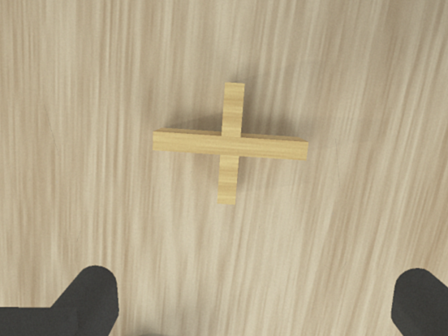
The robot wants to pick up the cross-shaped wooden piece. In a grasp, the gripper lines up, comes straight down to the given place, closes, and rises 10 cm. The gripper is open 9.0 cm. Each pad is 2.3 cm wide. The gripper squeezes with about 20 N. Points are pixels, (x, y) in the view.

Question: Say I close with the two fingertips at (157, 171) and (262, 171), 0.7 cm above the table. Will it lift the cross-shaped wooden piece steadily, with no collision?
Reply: Yes
